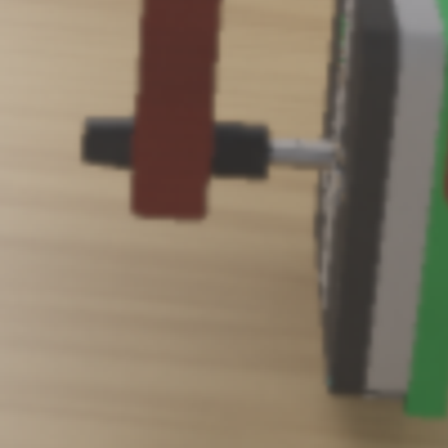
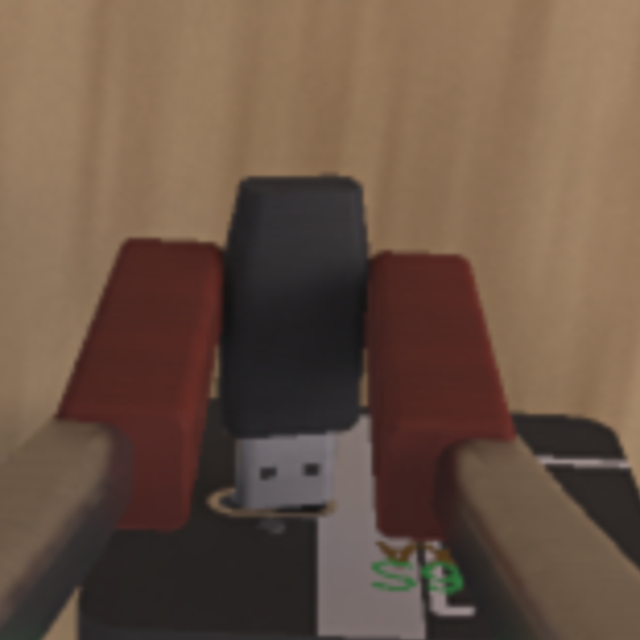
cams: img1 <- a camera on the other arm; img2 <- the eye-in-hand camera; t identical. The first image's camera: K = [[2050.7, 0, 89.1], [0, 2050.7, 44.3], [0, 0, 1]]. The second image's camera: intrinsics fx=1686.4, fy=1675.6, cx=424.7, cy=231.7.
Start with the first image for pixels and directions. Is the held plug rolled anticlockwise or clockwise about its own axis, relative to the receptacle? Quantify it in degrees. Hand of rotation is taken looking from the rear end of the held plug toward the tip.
16.4° anticlockwise

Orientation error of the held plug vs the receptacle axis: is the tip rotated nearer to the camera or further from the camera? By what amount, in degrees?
0.0°

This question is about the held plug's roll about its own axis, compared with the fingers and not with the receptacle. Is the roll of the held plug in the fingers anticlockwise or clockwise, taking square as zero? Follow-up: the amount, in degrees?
16.4° anticlockwise

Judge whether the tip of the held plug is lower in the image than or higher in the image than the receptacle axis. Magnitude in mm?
1.6 mm higher

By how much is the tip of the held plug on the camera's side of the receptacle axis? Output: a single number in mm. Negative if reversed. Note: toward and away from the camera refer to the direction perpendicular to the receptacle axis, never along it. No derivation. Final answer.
-0.2

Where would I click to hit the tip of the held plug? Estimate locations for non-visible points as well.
(332, 156)

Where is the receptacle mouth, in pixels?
(339, 172)

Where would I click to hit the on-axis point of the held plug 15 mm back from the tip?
(195, 147)

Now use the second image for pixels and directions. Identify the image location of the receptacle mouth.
(273, 503)

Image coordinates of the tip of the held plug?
(283, 501)

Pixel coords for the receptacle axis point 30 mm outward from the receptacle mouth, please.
(291, 155)

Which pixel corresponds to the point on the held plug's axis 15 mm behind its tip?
(293, 331)

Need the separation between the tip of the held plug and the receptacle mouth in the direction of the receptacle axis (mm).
0.9

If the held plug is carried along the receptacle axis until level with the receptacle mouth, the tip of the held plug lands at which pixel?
(283, 511)

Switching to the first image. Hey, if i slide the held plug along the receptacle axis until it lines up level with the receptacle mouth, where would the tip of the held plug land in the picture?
(340, 157)

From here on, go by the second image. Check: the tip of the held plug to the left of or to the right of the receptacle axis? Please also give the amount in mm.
0.9 mm right

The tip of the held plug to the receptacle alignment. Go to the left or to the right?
Left
